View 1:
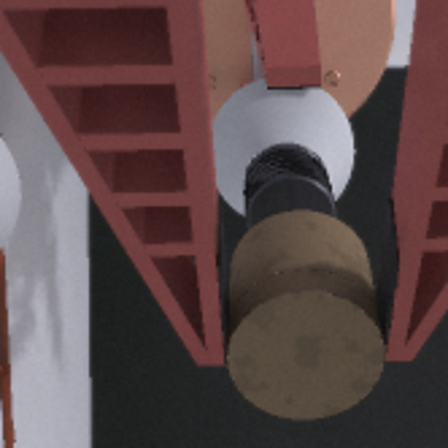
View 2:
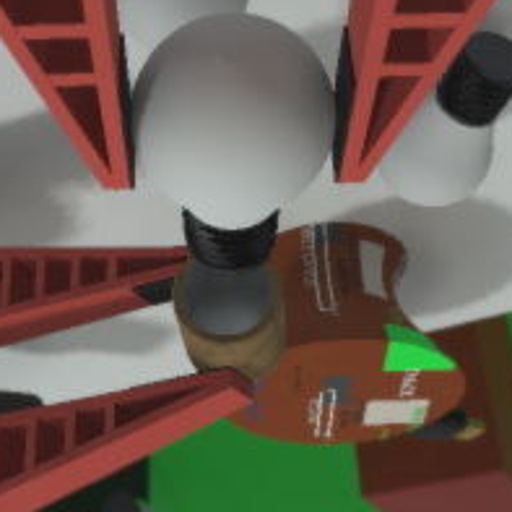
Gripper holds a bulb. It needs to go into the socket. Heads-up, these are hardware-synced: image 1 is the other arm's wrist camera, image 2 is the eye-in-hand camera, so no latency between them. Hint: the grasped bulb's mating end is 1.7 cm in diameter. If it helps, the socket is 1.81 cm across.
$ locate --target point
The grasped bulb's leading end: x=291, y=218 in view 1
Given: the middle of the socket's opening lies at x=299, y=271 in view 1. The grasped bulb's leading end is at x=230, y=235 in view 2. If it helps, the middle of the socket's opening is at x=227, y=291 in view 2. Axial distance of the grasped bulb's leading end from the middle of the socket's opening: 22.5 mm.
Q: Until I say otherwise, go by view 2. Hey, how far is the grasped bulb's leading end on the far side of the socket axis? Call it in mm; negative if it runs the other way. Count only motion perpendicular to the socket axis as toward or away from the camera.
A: 0.4
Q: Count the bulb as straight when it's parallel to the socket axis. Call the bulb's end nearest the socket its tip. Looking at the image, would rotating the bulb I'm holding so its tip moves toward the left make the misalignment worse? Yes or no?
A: Yes
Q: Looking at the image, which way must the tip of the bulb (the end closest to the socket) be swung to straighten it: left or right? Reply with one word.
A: right
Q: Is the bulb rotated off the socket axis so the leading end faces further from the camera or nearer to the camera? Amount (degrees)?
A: Nearer, 1°
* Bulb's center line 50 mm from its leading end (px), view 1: x=277, y=131
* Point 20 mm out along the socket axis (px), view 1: x=295, y=213
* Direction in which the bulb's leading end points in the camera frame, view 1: [0.04, 0.48, -0.88]
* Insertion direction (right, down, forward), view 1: [0.01, 0.55, -0.83]
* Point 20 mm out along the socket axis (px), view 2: x=218, y=246
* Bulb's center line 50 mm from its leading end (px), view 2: x=234, y=57
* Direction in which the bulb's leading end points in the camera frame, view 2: [0.02, 0.57, 0.82]
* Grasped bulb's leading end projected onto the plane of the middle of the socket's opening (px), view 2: x=238, y=288
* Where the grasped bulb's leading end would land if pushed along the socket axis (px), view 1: x=295, y=284
